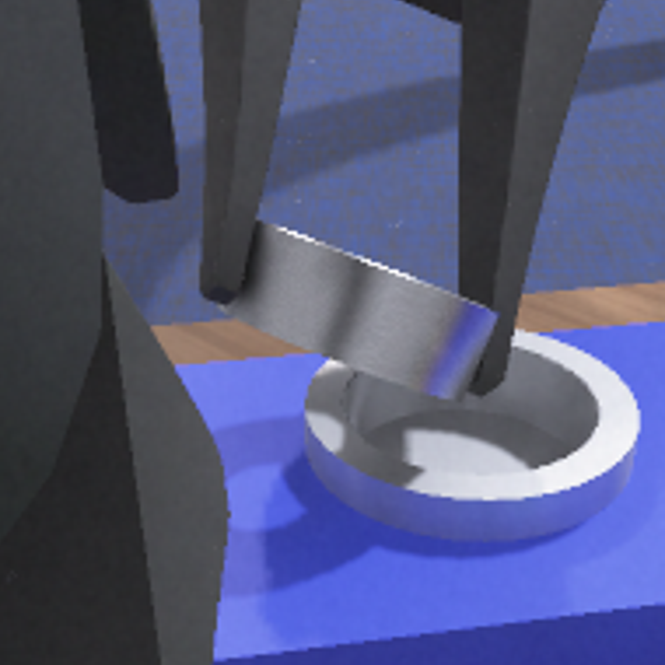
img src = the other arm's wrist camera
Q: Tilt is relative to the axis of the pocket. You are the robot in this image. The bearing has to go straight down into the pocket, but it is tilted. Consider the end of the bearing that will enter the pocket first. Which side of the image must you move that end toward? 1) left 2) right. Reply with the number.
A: 2

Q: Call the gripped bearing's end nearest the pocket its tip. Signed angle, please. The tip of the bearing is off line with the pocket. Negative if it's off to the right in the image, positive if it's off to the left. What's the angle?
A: 19°

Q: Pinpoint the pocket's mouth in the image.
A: (469, 401)

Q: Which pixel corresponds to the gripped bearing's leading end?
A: (340, 352)

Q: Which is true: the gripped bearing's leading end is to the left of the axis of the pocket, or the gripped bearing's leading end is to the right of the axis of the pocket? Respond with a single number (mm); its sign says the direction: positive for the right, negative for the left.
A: -22.9

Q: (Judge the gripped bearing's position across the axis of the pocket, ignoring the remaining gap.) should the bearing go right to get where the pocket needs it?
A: yes

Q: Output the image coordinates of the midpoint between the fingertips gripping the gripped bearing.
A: (356, 344)

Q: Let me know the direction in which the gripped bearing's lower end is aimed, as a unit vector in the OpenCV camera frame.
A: [-0.36, 0.93, 0.12]

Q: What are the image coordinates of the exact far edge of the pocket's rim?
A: (466, 341)

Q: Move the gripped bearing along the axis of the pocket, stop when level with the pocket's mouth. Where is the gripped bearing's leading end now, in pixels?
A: (340, 417)

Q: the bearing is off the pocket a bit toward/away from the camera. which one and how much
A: toward, 6.9 mm

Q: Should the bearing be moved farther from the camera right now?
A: Yes

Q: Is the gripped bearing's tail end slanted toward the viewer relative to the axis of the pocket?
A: no

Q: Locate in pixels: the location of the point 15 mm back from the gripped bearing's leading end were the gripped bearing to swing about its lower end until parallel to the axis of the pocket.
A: (340, 272)

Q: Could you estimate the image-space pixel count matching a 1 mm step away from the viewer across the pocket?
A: 2.9

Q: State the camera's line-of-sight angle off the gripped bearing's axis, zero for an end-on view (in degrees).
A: 86°
